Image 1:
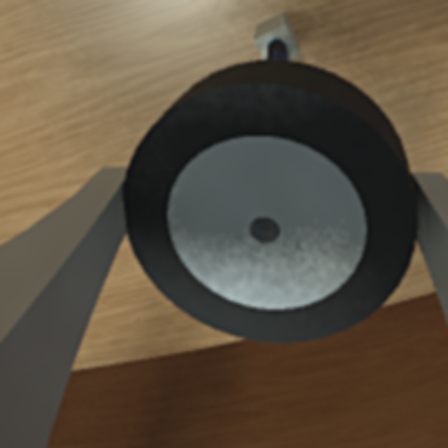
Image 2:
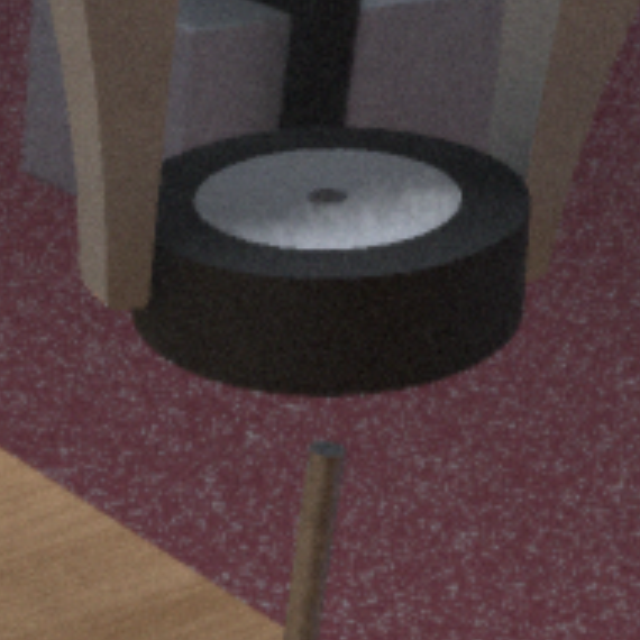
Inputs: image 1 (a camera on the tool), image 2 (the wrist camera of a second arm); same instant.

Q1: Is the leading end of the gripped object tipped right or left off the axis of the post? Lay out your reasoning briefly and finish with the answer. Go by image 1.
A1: Leading end at [277, 187]
10 mm back along its center line: [268, 216]
If it were straight, that would be at [277, 216]
The difference has a component of 8.6 px left
At about 6.38 px/mm, that's 8.6 / 6.38 = 1.3 mm
Its back end leans asin(1.3 / 10) = 7° that way, so its leading end points right
=> right
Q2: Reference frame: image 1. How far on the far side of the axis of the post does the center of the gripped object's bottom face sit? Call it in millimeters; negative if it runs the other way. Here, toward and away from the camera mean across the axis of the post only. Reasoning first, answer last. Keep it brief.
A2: Image 1: leading end at [277, 187], post at [277, 174]
Image 2: leading end at [325, 311], post at [327, 449]
Let g be the gap along the axis, d the offset away from image 1's camera, and s the offset to the right in image 1
s ≈ 0.0 mm
In image 1 it looks 2.3 mm out along the axis: 0.43 g + 0.9 d = 2.3
In image 2 it looks 16.0 mm out along the axis: 0.91 g - 0.36 d + 0.21 s = 16.0
Solving: g = 15.6 mm, d = -4.9 mm
=> -4.9
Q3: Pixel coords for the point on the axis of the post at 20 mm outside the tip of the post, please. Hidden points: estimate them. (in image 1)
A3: [277, 224]
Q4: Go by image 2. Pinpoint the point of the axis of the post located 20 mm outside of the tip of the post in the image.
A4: [350, 292]
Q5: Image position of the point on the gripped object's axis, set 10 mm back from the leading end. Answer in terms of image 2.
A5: [326, 232]
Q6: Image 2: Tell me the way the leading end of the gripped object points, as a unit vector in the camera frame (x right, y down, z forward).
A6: [0.05, 0.85, 0.53]
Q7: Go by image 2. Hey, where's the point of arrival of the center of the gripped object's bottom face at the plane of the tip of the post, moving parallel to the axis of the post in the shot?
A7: [309, 432]
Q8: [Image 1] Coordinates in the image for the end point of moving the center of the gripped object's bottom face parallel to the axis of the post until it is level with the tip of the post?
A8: [277, 151]
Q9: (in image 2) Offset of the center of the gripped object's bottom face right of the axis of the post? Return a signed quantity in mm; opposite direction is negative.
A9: -2.5
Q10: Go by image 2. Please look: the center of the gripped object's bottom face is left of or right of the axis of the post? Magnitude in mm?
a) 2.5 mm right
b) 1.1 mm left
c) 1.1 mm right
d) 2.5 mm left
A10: d
